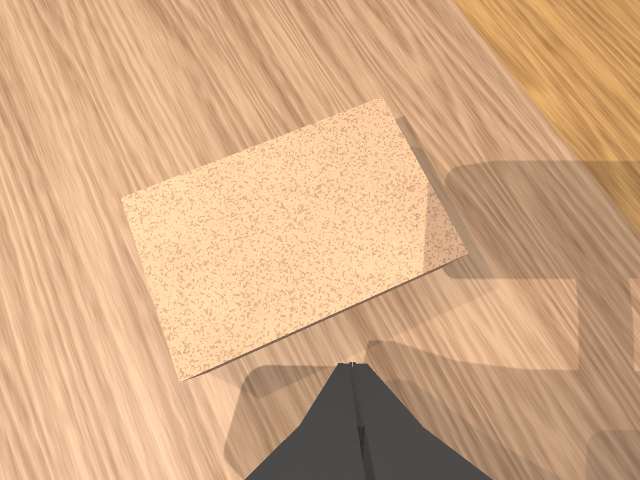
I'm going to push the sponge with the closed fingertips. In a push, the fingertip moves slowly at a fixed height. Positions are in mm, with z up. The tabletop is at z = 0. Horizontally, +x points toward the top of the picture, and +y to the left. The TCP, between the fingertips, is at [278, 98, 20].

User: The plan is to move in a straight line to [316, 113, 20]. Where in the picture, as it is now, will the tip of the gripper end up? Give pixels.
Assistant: [302, 257]

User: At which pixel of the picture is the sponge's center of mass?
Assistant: [294, 235]

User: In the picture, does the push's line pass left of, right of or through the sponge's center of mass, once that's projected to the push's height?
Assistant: Through it

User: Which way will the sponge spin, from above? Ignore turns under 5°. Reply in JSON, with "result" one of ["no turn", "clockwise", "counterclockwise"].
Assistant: {"result": "no turn"}
